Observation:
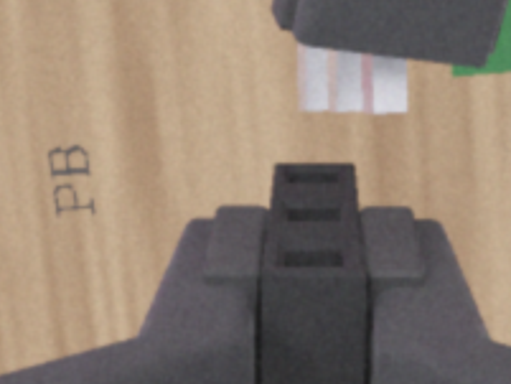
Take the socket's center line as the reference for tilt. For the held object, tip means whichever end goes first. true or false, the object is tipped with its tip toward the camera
true

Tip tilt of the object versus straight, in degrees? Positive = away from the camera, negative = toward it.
-14°

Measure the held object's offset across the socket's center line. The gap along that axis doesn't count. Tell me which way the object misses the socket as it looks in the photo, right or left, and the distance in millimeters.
Right, 3.4 millimeters

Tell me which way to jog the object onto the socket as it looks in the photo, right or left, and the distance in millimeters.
Left, 3.4 millimeters

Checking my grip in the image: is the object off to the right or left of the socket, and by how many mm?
Right, 3.4 mm

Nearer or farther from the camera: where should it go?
nearer

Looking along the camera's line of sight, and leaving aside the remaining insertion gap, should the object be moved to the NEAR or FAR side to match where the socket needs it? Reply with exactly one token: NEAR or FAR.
NEAR

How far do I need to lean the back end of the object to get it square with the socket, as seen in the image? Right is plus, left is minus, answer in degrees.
2°

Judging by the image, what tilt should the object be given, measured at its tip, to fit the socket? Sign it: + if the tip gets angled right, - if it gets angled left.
-2°
